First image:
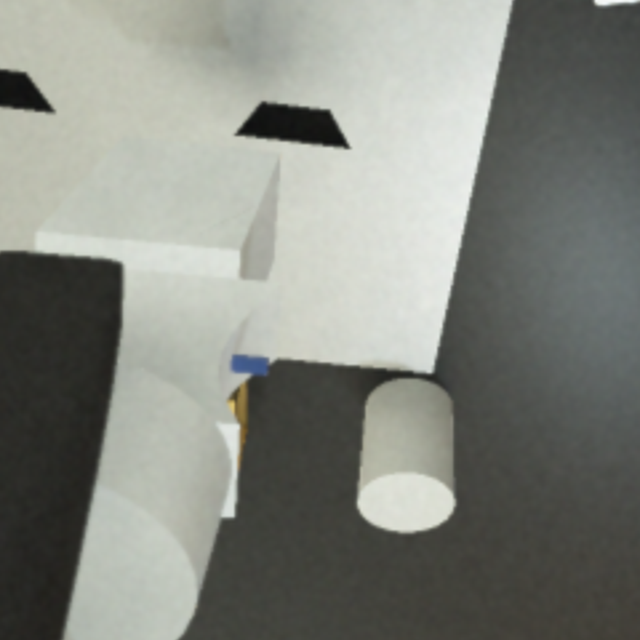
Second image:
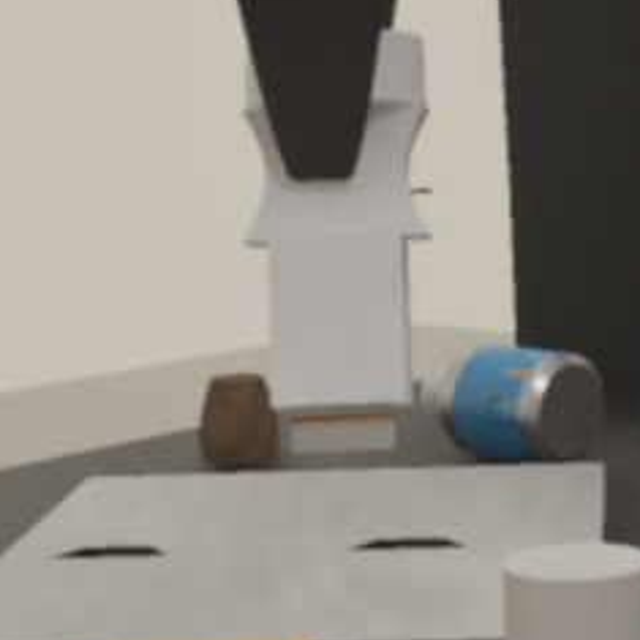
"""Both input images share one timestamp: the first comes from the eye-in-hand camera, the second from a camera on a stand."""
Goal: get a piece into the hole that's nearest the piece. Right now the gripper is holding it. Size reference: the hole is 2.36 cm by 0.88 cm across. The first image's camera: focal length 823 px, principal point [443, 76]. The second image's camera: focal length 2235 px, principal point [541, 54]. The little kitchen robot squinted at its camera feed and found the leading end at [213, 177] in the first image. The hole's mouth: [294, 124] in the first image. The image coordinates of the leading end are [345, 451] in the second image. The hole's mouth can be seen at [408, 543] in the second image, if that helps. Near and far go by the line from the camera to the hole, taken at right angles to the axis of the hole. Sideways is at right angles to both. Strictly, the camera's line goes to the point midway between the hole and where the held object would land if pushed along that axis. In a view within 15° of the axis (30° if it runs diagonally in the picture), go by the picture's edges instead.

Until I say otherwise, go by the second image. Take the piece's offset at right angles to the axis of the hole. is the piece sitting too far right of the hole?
no

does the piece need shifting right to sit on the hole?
yes

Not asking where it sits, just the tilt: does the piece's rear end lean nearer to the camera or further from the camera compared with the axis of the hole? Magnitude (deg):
12° further

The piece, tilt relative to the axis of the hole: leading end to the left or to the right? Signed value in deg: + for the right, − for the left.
0

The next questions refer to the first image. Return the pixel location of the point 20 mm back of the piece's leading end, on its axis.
[182, 232]

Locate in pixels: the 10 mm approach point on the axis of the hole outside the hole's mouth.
[286, 153]

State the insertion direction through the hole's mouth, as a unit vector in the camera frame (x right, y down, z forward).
[-0.01, -0.50, 0.87]

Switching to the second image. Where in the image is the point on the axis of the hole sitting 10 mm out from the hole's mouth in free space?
[406, 491]

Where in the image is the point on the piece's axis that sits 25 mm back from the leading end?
[341, 321]

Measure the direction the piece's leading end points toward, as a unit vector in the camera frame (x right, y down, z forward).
[0.04, 0.98, -0.20]

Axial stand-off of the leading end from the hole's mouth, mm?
18.4 mm

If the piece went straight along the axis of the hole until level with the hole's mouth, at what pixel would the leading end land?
[348, 546]

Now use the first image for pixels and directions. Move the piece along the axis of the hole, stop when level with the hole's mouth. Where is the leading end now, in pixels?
[235, 120]
